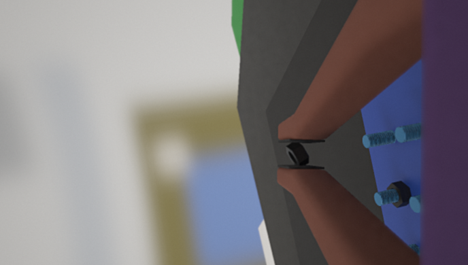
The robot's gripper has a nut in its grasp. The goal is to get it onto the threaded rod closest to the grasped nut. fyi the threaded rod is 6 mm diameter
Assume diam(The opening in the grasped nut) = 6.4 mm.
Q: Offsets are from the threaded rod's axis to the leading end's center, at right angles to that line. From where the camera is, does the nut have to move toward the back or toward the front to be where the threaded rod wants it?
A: front

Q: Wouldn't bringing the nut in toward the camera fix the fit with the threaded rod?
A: Yes

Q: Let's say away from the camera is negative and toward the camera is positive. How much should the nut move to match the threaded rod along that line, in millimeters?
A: +2 mm

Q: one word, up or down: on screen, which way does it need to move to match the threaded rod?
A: down

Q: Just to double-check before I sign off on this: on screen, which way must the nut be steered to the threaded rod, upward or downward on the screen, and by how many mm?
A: Downward, 1 mm

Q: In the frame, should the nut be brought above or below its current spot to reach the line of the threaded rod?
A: Below

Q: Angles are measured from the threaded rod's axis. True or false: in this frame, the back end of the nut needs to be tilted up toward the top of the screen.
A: True
